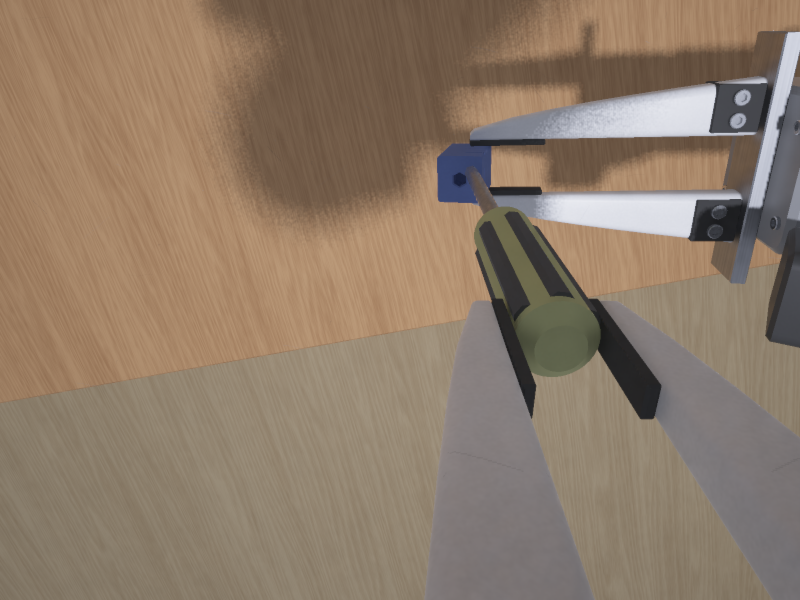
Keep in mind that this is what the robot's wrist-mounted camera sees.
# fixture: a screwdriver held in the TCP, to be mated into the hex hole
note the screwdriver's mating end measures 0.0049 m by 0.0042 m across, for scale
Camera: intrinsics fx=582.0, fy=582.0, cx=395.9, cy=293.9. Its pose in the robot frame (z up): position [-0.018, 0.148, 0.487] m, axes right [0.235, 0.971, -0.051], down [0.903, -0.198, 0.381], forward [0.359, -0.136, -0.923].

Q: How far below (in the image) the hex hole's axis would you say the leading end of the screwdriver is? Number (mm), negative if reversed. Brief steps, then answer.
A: Tip at [471, 171], hex hole at [459, 179]
Gap along the axis ≈ 2.5 mm
Pushed straight in, it lands at [472, 170]
Its miss has a component of 10.6 px toward the top of the picture
Scale that way ≈ 2.65 px/mm
Offset = 10.6 / 2.65 = 4.0 mm
Answer: -4.0
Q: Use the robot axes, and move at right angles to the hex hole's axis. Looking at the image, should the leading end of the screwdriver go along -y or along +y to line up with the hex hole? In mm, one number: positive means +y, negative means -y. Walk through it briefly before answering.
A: Move right ≈ -4.7 mm, along [0.25, 0.94, 0.24]
Move toward the bottom of the picture ≈ 4.0 mm, along [0.97, -0.24, -0.06]
y: -4.7 × 0.94 + 4.0 × -0.24 = -5.4 mm
Answer: -5.4
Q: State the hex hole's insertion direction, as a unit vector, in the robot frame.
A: [0.00, 0.25, -0.97]
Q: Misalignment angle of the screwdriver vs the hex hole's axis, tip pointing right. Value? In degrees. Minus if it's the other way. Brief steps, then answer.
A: Tip at [471, 171]
50 mm back along its center line: [491, 211]
If it were straight, that would be at [440, 211]
The difference has a component of 49.6 px right
At about 3.39 px/mm, that's 49.6 / 3.39 = 14.6 mm
Its tail end leans asin(14.6 / 50) = 17° that way, so its tip points left
Answer: -17
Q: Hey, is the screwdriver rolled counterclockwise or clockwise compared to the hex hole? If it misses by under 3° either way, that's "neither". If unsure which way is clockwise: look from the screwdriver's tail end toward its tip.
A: clockwise
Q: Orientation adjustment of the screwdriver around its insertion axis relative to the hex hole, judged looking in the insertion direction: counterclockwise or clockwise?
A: counterclockwise
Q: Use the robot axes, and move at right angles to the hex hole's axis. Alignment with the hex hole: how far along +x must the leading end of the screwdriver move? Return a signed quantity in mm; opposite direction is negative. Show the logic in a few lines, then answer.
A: Move right ≈ -4.7 mm, along [0.25, 0.94, 0.24]
Move toward the bottom of the picture ≈ 4.0 mm, along [0.97, -0.24, -0.06]
x: -4.7 × 0.25 + 4.0 × 0.97 = 2.7 mm
Answer: 2.7
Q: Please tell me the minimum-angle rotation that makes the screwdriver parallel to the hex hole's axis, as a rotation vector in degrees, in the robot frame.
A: [17, -3, -1]
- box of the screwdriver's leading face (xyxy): [464, 165, 477, 177]
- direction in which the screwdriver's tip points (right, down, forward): [0.00, -0.42, 0.91]
